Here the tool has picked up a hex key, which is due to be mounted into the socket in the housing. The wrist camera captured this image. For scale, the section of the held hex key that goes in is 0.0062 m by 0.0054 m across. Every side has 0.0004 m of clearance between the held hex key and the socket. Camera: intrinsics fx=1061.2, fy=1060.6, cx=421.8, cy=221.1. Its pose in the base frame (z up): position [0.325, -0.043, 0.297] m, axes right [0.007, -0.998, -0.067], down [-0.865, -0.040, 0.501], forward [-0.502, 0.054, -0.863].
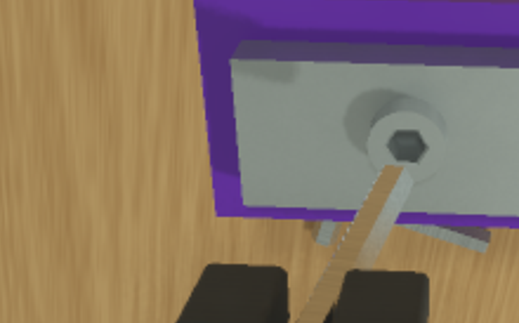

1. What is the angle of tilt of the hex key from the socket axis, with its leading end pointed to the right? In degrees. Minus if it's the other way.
+9
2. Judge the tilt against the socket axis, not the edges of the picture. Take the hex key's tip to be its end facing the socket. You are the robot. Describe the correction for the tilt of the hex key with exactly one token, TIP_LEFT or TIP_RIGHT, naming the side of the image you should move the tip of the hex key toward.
TIP_LEFT
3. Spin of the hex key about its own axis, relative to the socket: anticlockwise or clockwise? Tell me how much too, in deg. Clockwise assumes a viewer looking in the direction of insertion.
0°
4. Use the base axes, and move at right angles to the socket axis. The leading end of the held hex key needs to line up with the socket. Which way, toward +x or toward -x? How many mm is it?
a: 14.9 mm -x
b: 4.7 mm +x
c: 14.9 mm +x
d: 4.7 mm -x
d
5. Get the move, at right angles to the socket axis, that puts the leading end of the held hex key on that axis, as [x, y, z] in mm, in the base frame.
[-4.7, 0.0, 0.0]
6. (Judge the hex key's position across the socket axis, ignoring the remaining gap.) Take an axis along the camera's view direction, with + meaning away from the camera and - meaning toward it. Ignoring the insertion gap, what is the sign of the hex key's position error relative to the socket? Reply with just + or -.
-
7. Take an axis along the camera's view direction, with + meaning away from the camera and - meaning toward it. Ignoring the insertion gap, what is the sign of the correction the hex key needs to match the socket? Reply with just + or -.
+
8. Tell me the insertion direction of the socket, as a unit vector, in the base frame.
[0.00, 0.00, -1.00]
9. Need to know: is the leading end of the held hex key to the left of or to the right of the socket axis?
Left
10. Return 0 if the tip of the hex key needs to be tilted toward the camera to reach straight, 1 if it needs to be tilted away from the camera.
1
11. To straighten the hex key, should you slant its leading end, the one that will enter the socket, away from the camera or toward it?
away
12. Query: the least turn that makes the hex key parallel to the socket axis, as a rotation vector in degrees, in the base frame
[9, 1, 0]
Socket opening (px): (406, 147)
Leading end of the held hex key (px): (395, 179)
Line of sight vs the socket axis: 27°
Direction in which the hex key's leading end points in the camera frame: [0.23, -0.50, 0.83]
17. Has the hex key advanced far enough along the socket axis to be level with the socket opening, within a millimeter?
No
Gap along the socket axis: 21.0 mm
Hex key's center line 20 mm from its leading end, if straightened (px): (383, 245)
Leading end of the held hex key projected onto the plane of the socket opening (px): (406, 123)
